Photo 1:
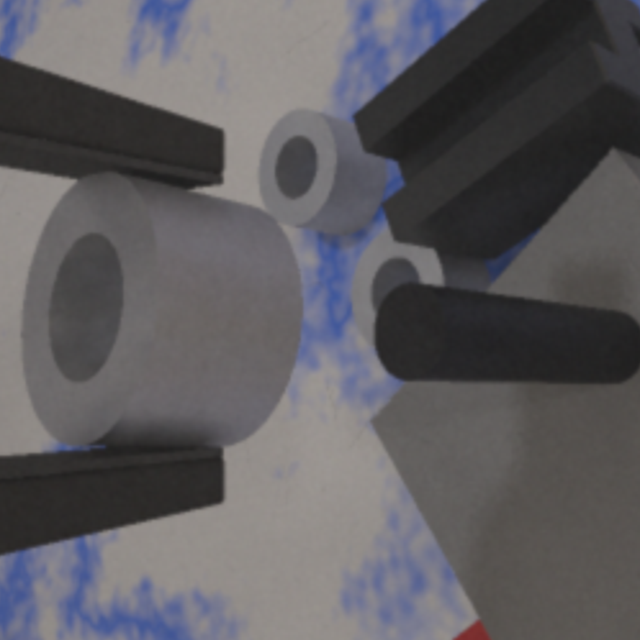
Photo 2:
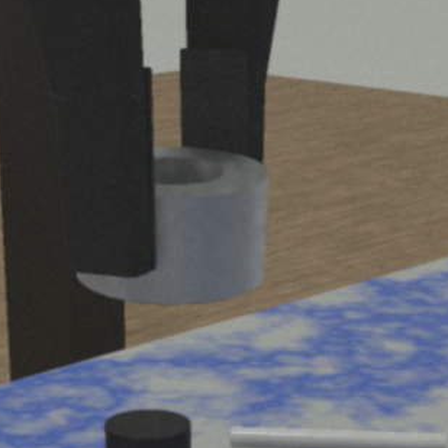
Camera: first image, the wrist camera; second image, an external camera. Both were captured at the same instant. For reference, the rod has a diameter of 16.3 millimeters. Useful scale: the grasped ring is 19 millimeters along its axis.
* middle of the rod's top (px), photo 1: (408, 331)
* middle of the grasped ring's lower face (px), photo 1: (228, 324)
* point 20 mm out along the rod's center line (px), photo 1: (306, 323)
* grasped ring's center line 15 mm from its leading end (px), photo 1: (116, 311)
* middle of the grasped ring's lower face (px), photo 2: (170, 273)
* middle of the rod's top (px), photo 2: (147, 423)
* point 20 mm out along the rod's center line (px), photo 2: (146, 320)
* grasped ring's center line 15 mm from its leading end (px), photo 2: (171, 191)
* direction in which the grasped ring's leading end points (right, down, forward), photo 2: [-0.01, 0.89, 0.45]
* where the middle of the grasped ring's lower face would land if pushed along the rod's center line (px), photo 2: (172, 426)
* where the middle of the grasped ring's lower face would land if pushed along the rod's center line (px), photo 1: (387, 335)
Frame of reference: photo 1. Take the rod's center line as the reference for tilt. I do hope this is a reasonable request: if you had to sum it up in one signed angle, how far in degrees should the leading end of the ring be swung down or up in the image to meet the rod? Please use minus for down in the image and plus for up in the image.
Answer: +3°
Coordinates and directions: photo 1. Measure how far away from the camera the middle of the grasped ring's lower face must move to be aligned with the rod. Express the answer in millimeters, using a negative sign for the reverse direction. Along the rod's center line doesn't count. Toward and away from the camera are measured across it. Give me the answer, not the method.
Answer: -4.8
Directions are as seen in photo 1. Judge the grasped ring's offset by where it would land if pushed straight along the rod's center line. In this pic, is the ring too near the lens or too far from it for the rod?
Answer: Too far
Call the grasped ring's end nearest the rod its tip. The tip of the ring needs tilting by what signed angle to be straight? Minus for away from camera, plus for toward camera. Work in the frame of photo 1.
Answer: -3°
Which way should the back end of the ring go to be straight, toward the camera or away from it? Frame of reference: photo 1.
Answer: Toward the camera, by 3°.
